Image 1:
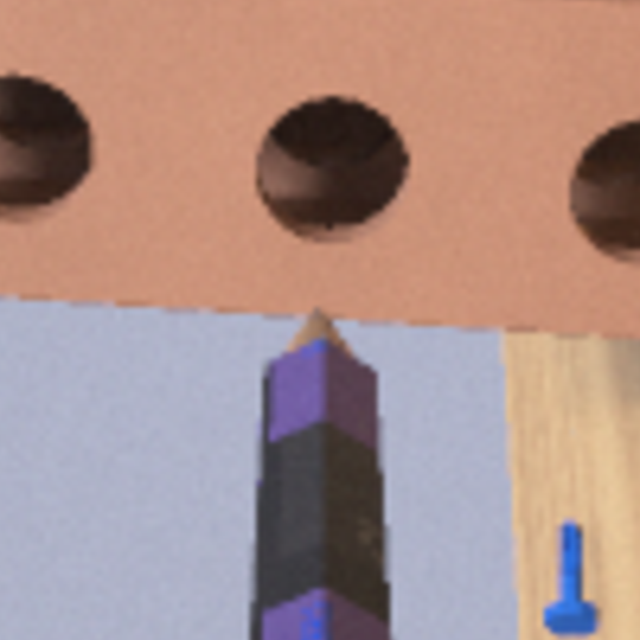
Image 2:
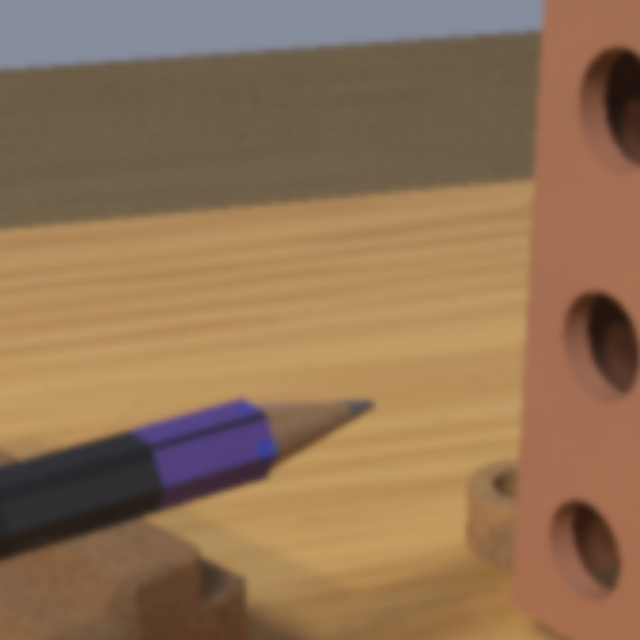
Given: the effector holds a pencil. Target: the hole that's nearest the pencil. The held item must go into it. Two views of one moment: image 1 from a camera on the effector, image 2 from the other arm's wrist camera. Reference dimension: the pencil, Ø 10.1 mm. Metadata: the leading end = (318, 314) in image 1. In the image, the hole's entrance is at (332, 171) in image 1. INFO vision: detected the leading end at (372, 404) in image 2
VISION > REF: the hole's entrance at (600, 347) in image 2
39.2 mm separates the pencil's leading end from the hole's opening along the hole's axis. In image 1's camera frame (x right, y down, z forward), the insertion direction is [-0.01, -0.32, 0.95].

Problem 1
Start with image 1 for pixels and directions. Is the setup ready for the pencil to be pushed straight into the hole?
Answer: Yes. It's lined up and straight, so slide it straight in.
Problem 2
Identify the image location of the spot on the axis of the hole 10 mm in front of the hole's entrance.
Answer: (333, 203)
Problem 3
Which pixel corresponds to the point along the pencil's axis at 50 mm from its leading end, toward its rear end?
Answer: (318, 591)
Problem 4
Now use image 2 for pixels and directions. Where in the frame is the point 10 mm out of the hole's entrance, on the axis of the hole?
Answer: (546, 363)
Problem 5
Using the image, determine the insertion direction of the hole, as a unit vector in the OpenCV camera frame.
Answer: [0.81, -0.32, 0.49]
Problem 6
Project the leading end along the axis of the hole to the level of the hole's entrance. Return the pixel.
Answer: (601, 336)
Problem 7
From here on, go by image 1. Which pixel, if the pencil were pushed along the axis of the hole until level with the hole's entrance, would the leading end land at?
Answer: (318, 170)
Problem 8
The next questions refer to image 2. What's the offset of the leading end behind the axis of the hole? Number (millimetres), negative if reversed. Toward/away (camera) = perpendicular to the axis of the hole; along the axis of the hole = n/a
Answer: -0.6
